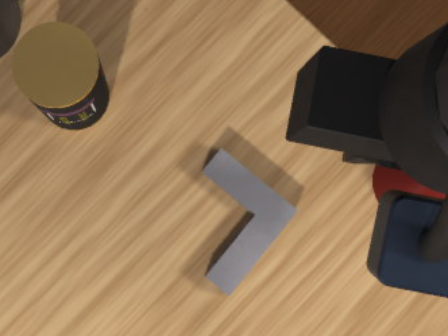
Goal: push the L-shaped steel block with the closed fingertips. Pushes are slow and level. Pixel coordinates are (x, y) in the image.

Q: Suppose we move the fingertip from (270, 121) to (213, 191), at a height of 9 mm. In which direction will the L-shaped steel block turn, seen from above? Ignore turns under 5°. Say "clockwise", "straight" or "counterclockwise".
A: counterclockwise
